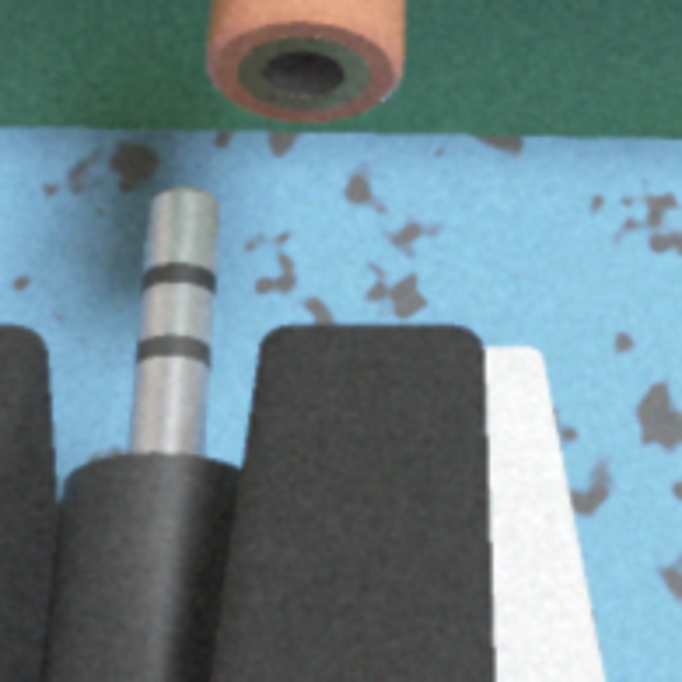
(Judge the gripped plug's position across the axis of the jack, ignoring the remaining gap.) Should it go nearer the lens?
Yes
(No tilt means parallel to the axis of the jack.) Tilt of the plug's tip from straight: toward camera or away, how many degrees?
Toward, 2.1°
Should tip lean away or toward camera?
away
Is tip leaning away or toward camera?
toward
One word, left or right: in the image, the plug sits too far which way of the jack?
left
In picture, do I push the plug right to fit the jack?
Yes
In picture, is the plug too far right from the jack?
No
